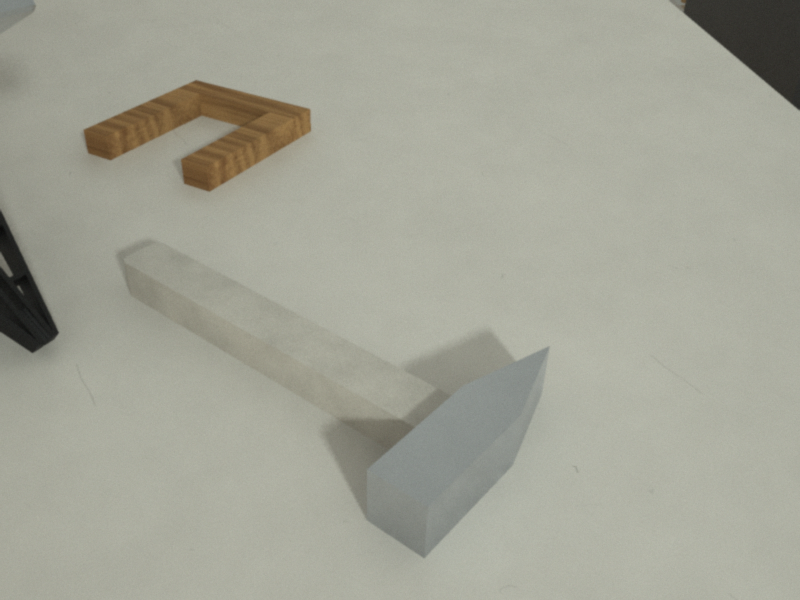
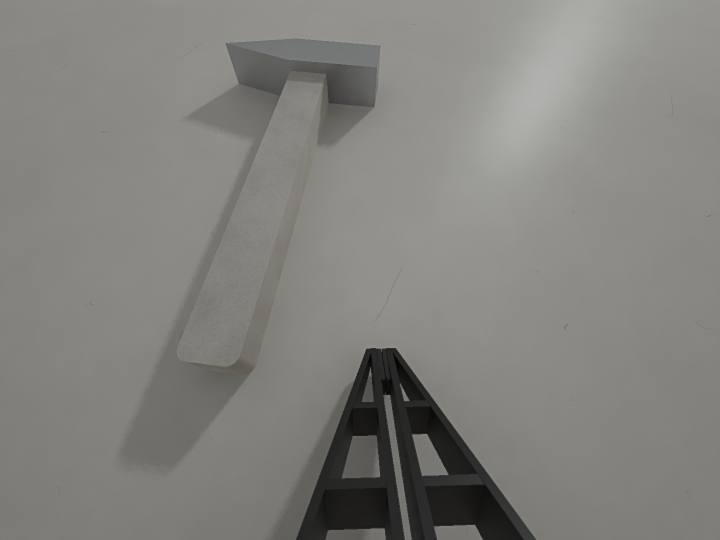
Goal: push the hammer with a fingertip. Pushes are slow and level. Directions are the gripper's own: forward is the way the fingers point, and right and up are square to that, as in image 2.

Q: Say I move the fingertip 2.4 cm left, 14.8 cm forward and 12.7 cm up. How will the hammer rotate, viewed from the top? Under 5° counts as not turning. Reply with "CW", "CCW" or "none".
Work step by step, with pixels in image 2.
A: The push goes from (380, 355) to (328, 59).
In image 2, it goes mostly up.
The center of mass is at (315, 82). Projected to the push's height, it's at (316, 92).
The push's line passes right of the center of mass.
Pushing up, right of the center of mass, turns it counterclockwise.
Answer: CCW
